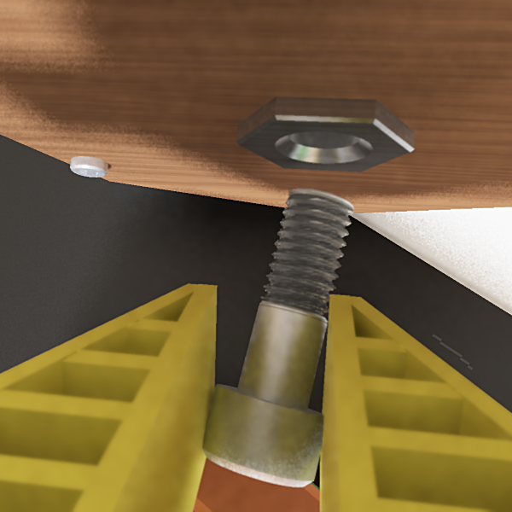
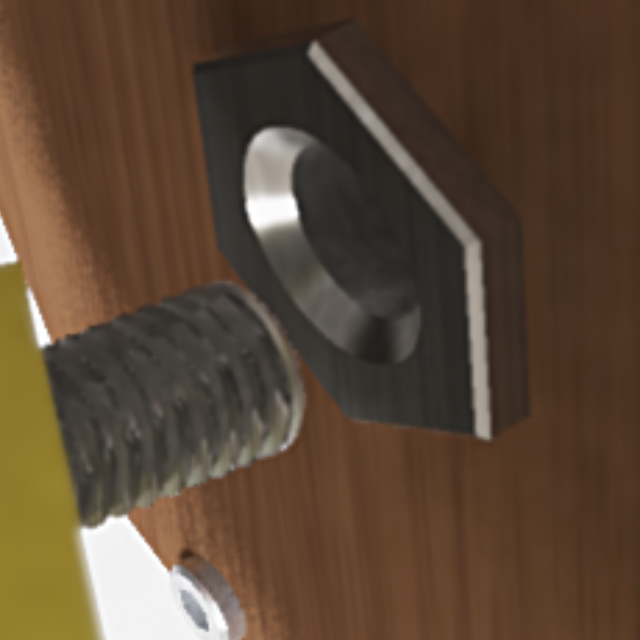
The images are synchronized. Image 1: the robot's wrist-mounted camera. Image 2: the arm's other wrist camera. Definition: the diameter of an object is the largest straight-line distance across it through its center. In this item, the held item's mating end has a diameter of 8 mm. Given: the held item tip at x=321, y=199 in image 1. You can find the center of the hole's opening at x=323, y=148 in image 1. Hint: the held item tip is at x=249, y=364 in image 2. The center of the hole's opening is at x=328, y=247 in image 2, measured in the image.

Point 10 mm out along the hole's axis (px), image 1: x=319, y=227
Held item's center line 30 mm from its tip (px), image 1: x=255, y=468
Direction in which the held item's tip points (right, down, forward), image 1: [0.26, -0.93, 0.24]
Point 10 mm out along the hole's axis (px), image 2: x=150, y=347
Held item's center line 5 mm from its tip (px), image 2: x=154, y=401
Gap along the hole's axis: 7.5 mm
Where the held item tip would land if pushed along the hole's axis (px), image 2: x=384, y=286
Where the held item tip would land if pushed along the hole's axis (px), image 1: x=324, y=138
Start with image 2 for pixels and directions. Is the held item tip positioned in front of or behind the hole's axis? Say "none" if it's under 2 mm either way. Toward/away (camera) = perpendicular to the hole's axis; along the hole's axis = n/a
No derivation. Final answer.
In front
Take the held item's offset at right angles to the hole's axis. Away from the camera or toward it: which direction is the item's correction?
Away from the camera.
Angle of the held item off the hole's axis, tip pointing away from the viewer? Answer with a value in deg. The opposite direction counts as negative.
8
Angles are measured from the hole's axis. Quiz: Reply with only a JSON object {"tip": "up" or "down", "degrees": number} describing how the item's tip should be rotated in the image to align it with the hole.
{"tip": "up", "degrees": 7}
